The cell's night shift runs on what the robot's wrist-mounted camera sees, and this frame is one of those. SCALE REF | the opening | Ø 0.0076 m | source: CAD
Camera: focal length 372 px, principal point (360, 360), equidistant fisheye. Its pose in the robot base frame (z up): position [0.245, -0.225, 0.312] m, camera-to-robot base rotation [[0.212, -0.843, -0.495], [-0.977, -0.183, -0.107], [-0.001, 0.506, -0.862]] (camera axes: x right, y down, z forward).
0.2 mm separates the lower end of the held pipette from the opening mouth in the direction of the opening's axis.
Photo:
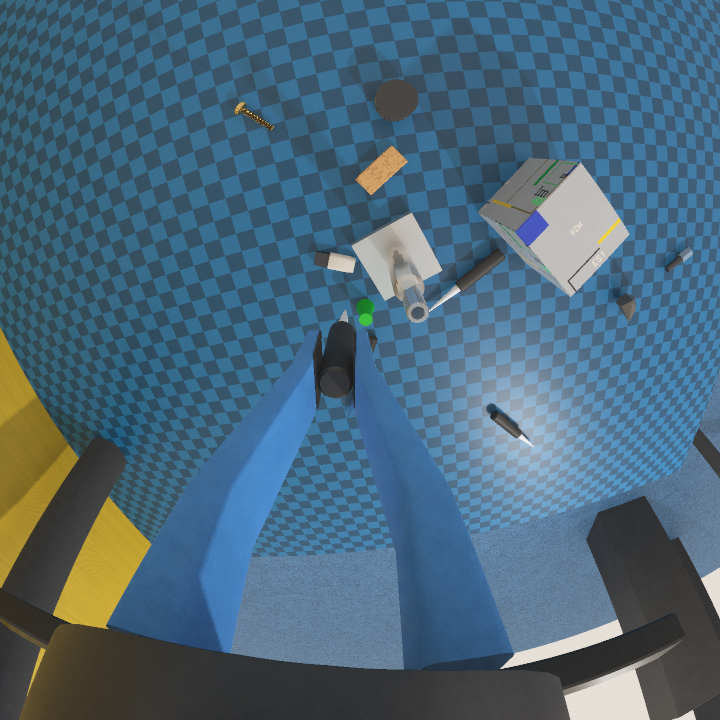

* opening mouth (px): (417, 313)
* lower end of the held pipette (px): (345, 311)
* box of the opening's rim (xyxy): [411, 306, 424, 319]
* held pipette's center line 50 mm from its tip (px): (340, 344)
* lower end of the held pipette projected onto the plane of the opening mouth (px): (345, 311)
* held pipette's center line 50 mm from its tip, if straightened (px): (340, 358)
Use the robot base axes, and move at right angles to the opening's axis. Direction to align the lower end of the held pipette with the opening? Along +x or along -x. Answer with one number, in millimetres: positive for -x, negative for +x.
-7.4
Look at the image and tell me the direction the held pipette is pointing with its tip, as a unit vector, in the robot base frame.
[-0.12, -0.03, -0.99]
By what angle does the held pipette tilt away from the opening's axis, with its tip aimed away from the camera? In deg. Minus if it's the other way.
7
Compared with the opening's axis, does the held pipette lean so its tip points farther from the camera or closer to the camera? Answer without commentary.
farther
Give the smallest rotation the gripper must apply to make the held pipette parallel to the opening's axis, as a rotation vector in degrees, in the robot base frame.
[2, -7, 0]
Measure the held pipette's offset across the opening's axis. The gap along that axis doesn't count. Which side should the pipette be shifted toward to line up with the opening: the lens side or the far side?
the far side
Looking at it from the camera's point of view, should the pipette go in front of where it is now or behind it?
behind
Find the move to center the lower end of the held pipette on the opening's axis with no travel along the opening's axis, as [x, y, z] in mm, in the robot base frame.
[7.4, -38.6, 0.0]
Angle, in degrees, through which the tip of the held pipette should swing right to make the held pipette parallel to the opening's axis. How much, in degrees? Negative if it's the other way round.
1
